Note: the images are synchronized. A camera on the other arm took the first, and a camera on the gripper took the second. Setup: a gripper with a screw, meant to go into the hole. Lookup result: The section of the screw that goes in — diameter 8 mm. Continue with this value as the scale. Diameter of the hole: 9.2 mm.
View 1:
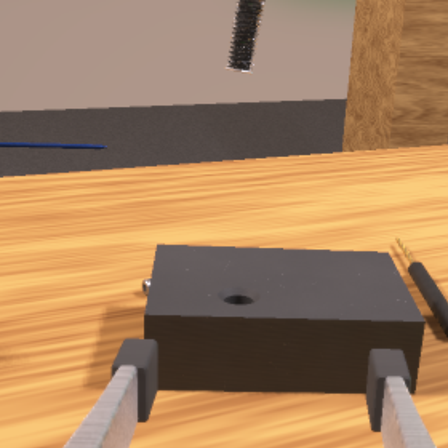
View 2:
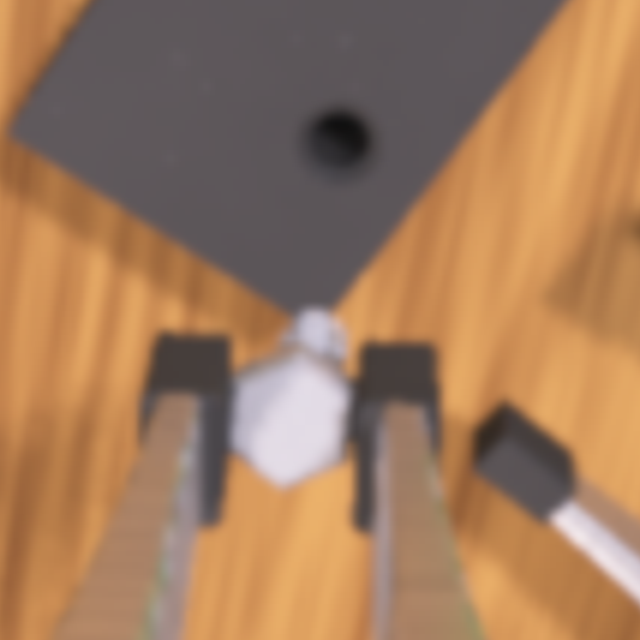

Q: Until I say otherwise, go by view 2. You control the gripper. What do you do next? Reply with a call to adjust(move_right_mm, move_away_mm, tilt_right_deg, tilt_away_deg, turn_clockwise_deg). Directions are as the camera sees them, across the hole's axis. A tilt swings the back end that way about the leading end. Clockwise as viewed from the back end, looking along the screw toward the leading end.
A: adjust(1.9, -2.4, 3, 11, 0)
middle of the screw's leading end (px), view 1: [238, 71]
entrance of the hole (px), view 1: [239, 295]
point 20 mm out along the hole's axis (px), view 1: [242, 234]
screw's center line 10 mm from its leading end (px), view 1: [245, 34]
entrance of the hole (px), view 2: [339, 144]
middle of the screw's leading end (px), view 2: [315, 343]
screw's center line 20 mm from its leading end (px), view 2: [301, 384]
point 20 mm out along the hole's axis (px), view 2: [338, 189]
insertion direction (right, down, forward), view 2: [0.00, -0.33, 0.94]
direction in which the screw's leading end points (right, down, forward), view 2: [0.05, -0.14, 0.99]
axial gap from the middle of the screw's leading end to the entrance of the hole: 66.9 mm
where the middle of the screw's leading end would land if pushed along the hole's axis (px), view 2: [326, 158]
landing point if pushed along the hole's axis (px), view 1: [228, 295]

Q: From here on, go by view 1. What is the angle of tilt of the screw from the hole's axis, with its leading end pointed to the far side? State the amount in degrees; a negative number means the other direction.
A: -9

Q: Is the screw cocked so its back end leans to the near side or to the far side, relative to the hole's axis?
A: far side
